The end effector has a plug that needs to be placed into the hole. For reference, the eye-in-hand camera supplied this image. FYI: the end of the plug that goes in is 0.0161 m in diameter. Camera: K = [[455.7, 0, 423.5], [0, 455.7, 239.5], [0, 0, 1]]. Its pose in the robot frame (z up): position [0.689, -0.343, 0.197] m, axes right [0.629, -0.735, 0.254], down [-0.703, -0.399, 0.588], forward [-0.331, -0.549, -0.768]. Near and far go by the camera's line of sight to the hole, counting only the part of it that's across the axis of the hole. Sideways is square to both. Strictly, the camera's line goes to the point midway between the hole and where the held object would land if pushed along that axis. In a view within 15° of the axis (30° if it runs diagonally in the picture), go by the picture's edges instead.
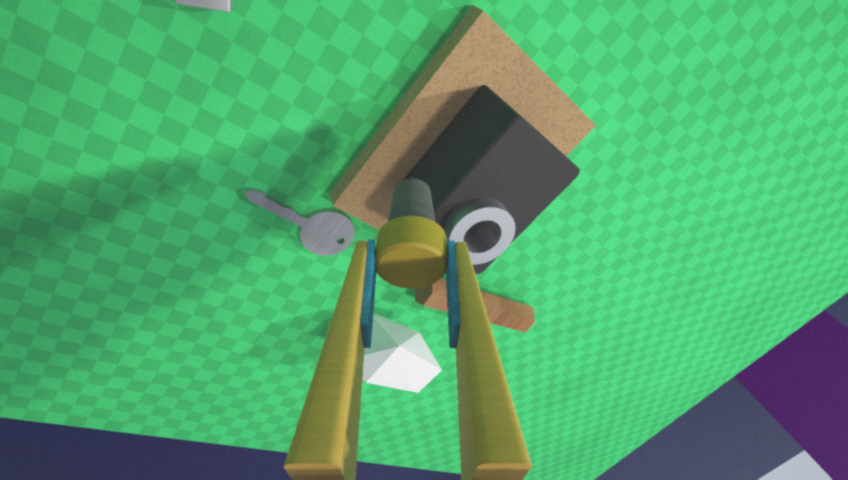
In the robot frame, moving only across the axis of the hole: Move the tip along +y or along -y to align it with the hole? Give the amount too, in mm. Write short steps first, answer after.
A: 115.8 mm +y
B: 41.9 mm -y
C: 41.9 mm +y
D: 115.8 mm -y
Move right ≈ 15.5 mm, along [0.91, -0.41, 0.00]
Move farther from the camera ≈ 39.1 mm, along [-0.41, -0.91, 0.00]
y: 15.5 × -0.41 + 39.1 × -0.91 = -41.9 mm
=> B
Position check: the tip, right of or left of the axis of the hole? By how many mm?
15.5 mm left
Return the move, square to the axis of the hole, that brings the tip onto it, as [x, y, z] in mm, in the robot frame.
[-2.0, -42.0, 0.0]
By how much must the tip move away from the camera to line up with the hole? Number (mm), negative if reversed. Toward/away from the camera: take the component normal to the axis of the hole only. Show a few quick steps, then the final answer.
Tip at [412, 192], hole at [482, 237]
Gap along the axis ≈ 4.2 mm
Pushed straight in, it lands at [409, 186]
Its miss has a component of 78.9 px closer to the camera
Scale that way ≈ 2.02 px/mm
Offset = 78.9 / 2.02 = 39.1 mm
=> +39.1
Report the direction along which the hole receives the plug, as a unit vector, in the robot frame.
[0.00, 0.00, -1.00]
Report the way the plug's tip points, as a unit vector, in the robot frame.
[0.30, -0.06, -0.95]
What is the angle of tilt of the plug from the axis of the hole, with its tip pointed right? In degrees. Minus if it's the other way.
+17
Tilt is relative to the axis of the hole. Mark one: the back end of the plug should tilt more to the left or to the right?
right
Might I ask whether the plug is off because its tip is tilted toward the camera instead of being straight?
Yes
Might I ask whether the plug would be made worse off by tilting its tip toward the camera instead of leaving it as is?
Yes
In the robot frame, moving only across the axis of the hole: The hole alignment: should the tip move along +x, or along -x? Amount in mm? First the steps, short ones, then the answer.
Move right ≈ 15.5 mm, along [0.91, -0.41, 0.00]
Move farther from the camera ≈ 39.1 mm, along [-0.41, -0.91, 0.00]
x: 15.5 × 0.91 + 39.1 × -0.41 = -1.9 mm
=> 1.9 mm -x
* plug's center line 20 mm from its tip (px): [411, 234]
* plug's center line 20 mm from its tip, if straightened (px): [426, 224]
